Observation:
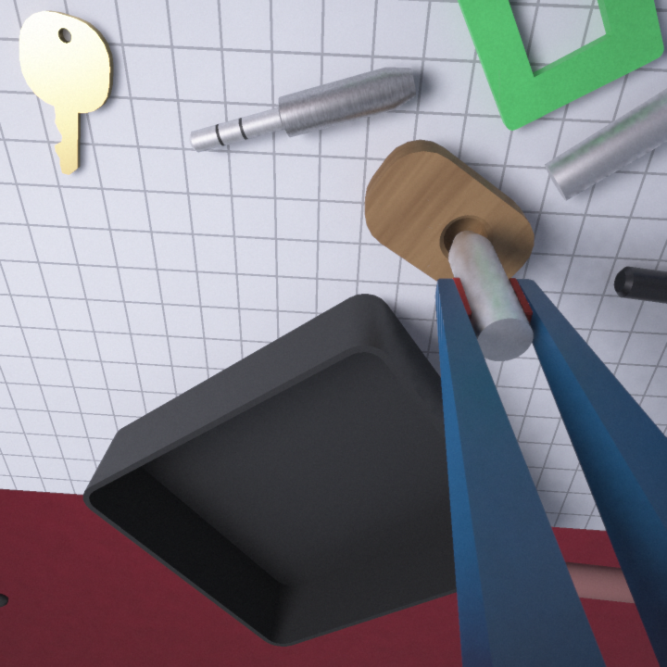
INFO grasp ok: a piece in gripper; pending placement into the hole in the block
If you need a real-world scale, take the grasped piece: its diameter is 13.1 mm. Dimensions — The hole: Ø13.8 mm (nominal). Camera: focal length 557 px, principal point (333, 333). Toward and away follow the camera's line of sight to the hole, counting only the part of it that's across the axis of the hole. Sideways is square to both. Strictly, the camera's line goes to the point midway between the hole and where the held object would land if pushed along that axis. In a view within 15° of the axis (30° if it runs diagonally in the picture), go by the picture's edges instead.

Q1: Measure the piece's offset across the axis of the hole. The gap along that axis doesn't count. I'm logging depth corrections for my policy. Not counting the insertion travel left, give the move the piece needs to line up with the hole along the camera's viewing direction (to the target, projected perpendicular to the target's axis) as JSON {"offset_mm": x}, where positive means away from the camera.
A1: {"offset_mm": 3.0}

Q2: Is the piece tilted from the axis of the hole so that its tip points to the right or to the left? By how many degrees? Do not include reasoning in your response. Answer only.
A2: left, 1°

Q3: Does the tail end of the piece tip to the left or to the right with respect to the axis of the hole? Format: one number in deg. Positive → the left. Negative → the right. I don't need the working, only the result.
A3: -1

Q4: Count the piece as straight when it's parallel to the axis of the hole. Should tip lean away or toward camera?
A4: away

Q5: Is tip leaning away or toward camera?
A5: toward
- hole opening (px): (466, 240)
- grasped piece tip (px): (465, 241)
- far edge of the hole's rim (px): (472, 258)
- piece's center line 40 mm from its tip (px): (497, 321)
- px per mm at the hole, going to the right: 3.3
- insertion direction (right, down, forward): [0.06, -0.55, 0.83]
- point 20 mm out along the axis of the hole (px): (476, 268)
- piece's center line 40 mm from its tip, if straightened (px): (489, 309)
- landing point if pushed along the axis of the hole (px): (462, 232)
